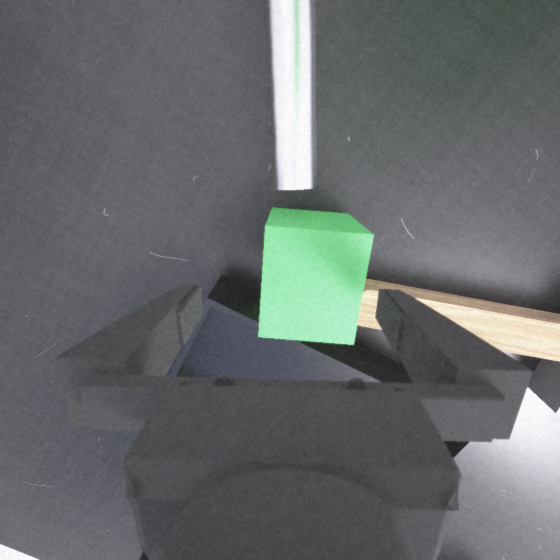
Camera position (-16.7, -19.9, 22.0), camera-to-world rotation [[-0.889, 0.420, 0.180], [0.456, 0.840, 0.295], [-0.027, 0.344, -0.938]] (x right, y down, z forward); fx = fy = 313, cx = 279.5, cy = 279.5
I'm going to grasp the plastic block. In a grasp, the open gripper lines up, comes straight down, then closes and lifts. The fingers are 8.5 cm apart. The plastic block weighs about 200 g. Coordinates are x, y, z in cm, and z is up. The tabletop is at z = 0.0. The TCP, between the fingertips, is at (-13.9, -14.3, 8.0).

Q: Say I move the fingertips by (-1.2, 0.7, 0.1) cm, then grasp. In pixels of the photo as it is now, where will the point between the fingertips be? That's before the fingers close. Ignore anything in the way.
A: (318, 303)

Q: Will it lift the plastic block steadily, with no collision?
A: No.
